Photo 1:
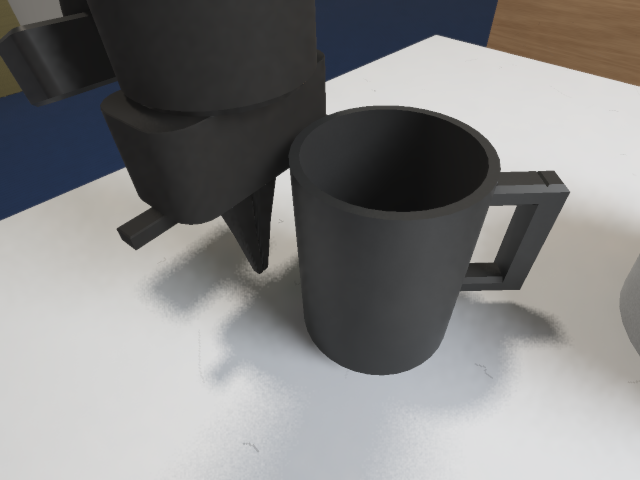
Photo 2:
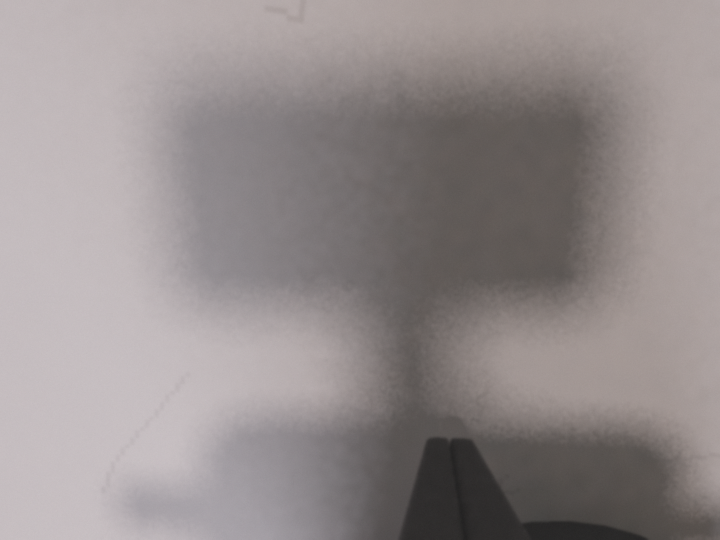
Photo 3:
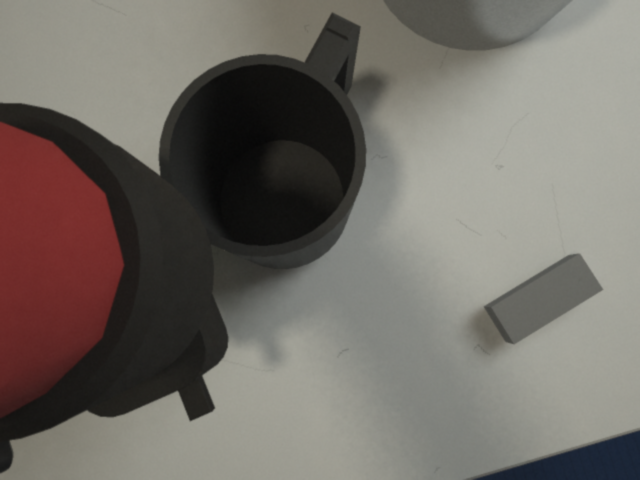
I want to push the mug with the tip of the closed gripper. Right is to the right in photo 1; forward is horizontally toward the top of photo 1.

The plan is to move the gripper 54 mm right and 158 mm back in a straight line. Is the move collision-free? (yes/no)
no
